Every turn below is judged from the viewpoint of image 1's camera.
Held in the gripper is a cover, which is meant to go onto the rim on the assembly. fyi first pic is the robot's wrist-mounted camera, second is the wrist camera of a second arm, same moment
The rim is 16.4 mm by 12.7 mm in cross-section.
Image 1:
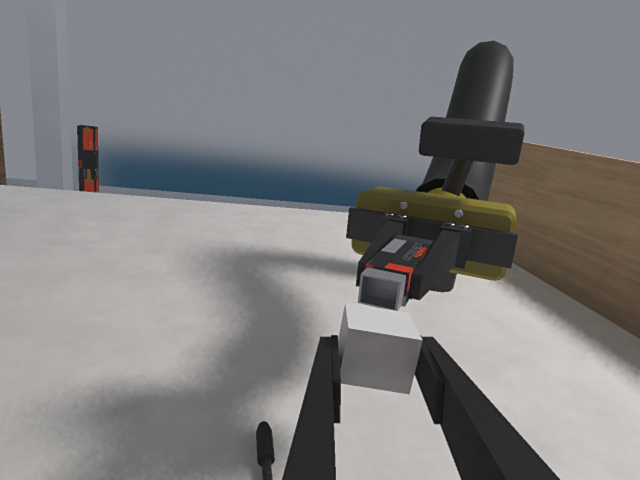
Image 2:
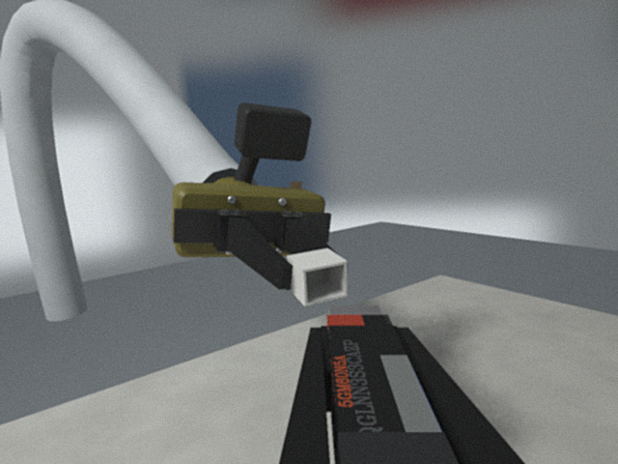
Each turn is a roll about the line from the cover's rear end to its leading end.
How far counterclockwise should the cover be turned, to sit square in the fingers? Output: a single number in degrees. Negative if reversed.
+10
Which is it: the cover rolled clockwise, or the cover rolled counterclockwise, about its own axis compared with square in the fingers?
Clockwise
